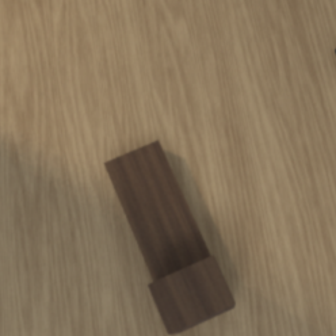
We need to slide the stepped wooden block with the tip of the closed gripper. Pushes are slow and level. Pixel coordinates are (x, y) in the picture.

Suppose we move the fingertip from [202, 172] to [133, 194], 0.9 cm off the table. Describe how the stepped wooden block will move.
It slides, and turns counterclockwise by about 30° (seen from above).

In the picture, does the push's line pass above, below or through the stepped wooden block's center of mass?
Above it

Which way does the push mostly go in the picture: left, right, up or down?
left
